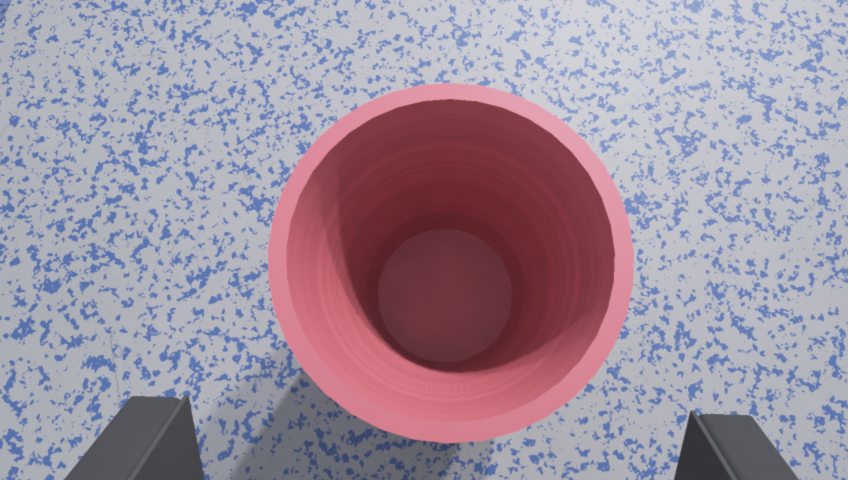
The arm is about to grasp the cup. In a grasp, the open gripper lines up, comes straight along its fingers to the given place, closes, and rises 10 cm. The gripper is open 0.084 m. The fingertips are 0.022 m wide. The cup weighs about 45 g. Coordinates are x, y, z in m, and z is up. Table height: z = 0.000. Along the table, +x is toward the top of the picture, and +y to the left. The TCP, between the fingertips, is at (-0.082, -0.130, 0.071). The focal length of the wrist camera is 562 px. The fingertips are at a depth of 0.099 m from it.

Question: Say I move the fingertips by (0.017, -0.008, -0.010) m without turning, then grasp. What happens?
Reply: It's held firmly, and lifts cleanly.

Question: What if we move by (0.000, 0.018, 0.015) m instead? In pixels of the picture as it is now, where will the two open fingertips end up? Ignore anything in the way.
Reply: (42, 459) and (598, 479)

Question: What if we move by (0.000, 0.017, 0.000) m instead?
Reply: (105, 445) and (580, 461)
